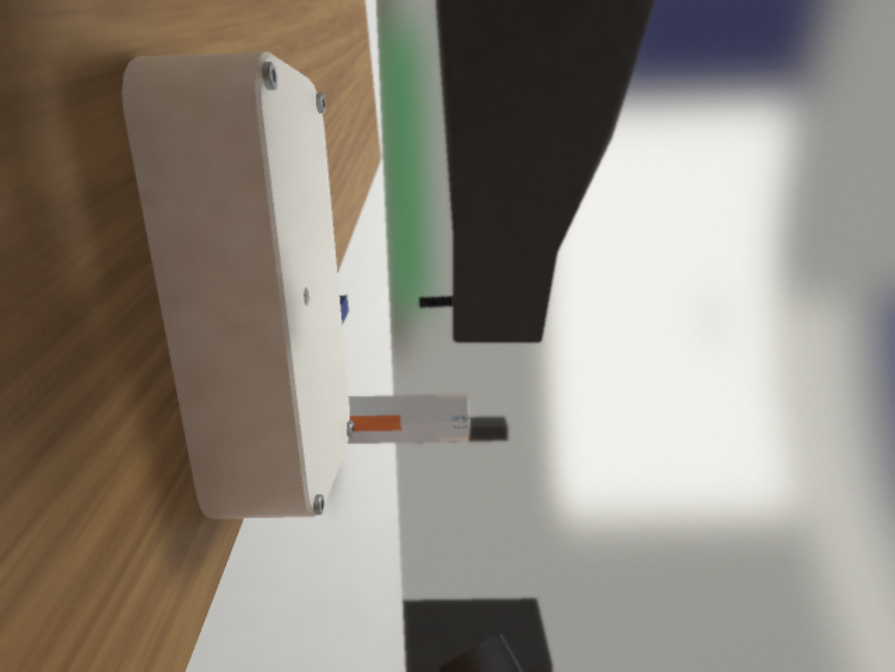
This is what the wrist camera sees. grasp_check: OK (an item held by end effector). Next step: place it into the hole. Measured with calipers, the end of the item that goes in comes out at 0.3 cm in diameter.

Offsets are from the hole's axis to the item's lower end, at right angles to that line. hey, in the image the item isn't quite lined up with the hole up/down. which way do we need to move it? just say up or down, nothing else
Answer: up
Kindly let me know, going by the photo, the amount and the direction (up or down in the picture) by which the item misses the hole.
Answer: Down, 2 mm
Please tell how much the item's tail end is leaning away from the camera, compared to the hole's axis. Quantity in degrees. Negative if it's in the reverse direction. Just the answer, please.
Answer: -11
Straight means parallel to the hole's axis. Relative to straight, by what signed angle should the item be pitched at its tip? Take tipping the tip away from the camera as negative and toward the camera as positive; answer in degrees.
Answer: +11°
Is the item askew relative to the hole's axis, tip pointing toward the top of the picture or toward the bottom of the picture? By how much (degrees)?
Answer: 1° down
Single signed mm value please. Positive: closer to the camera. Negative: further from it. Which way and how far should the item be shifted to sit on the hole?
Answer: 4
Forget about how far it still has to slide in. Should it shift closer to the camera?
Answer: Yes
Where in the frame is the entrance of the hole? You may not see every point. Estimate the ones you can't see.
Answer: [306, 296]
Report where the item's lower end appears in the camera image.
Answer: [419, 302]
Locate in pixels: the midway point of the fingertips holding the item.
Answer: [494, 308]
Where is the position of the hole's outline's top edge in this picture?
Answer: [306, 288]
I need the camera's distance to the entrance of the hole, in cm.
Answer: 13.3 cm
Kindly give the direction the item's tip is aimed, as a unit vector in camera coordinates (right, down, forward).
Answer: [-0.98, 0.03, 0.21]
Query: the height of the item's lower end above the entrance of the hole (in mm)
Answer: 27
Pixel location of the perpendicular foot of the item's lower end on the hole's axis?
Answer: [418, 293]
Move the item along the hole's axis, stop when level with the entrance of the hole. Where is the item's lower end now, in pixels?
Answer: [311, 305]
